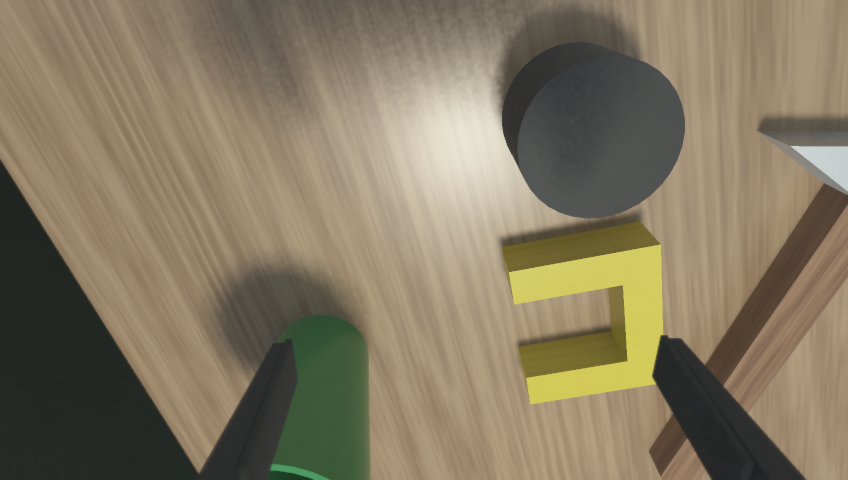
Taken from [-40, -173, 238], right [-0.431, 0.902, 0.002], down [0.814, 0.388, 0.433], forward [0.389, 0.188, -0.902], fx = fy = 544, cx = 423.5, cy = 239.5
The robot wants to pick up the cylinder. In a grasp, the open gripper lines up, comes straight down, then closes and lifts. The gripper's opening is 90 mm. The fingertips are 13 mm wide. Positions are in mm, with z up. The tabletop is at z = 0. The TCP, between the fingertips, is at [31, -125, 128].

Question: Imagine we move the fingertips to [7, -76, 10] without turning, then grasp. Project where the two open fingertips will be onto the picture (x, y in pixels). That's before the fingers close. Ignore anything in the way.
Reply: [472, 190] and [675, 188]

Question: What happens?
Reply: It slips out as the fingers close.

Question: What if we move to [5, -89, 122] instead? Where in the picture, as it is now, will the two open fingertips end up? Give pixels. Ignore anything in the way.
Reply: [468, 319] and [824, 315]

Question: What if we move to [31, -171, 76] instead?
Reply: [192, 208] and [474, 204]
